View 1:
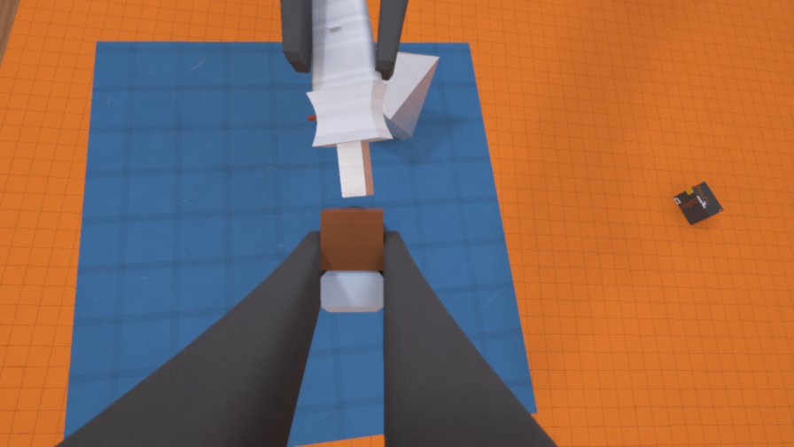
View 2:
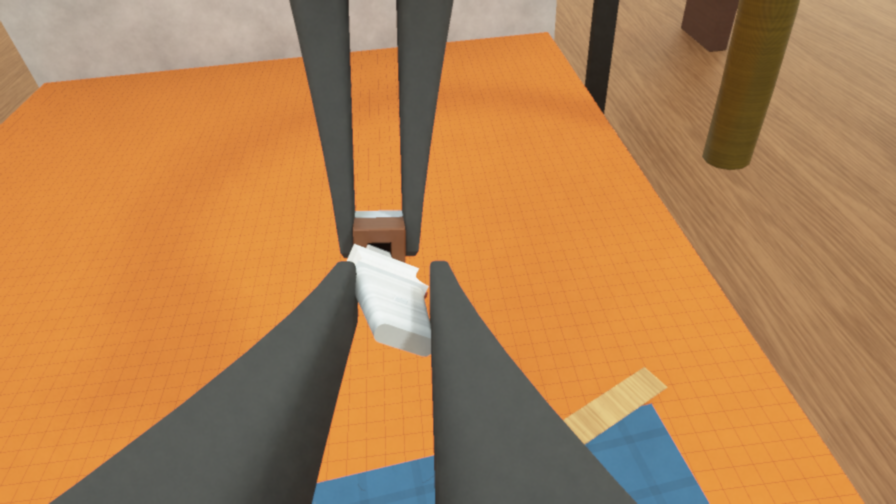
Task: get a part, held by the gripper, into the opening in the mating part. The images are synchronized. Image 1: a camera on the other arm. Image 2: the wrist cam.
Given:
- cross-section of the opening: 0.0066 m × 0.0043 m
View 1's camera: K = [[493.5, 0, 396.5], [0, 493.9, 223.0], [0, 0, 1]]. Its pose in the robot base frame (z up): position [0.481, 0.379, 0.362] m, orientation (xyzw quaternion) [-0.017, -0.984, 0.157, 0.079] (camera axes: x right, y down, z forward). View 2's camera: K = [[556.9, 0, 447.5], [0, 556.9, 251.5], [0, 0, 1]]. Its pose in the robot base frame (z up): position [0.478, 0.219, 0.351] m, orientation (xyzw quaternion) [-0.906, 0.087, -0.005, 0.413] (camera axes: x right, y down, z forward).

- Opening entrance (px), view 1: (353, 209)
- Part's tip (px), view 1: (358, 196)
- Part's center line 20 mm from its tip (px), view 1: (349, 112)
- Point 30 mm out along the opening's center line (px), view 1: (352, 81)
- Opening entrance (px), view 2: (379, 249)
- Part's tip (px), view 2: (375, 255)
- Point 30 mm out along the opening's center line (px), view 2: (380, 288)
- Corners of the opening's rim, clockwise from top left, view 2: (367, 242), (391, 242), (391, 256), (368, 257)
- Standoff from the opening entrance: 0.0032 m
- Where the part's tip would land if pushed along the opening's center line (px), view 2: (375, 251)
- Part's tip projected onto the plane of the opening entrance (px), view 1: (358, 209)
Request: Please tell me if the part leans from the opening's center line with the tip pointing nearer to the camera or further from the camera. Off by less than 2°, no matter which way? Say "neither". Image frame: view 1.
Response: neither
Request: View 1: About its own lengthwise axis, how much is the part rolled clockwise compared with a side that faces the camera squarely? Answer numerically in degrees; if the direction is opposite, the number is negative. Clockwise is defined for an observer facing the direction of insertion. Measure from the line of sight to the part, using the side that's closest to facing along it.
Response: 28
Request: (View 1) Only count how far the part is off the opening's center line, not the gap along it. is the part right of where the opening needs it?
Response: yes
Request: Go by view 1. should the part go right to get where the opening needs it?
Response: no
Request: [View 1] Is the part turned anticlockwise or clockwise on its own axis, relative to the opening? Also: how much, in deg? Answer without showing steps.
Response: 25° clockwise
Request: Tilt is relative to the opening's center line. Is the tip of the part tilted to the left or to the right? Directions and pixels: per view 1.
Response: The tip is tilted to the right.
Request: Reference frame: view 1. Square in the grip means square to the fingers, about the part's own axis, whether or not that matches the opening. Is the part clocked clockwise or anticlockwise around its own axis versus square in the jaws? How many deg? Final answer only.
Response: 25° clockwise
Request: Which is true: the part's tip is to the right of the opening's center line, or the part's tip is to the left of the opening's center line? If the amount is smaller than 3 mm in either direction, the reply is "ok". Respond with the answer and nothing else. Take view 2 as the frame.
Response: ok
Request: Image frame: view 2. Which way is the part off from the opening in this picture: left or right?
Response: left
